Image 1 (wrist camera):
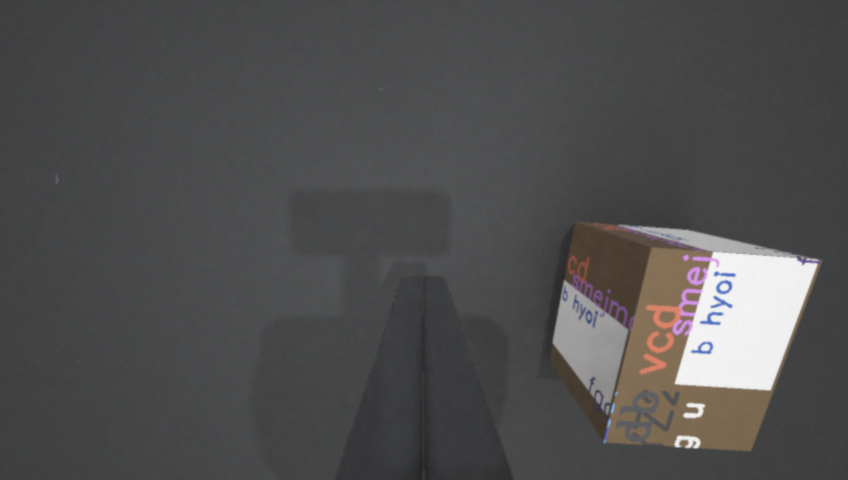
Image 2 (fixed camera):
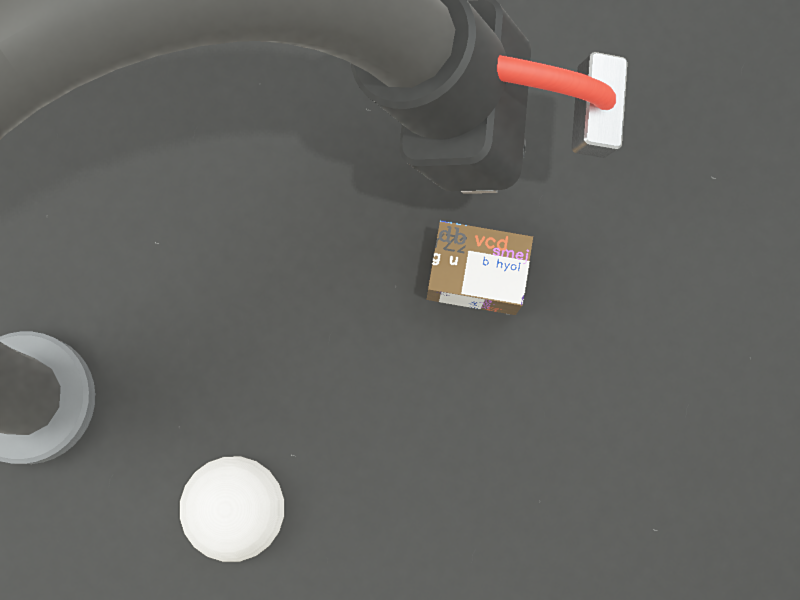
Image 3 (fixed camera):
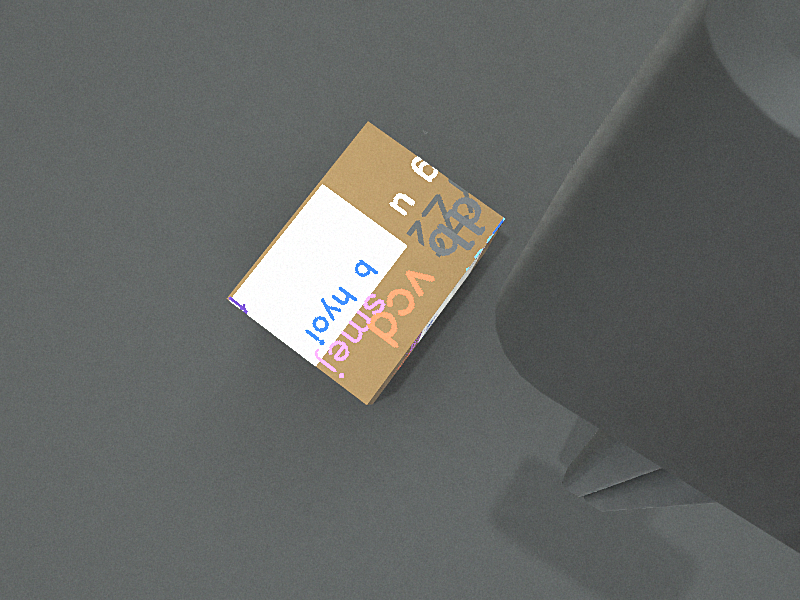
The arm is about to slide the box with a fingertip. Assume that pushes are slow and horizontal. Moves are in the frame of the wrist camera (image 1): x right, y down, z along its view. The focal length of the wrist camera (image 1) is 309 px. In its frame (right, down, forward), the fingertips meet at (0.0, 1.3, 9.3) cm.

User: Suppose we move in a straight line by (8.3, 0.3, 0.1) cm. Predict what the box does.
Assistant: It slides, and turns clockwise by about 30° (seen from above).

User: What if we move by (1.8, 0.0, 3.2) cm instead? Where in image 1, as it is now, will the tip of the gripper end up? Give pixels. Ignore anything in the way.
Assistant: (468, 271)

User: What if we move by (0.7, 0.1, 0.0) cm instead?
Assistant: (446, 286)

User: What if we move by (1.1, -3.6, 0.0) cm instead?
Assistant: (458, 163)

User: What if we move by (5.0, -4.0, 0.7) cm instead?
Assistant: (578, 157)

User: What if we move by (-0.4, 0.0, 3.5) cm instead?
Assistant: (414, 271)

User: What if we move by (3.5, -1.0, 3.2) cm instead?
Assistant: (510, 246)
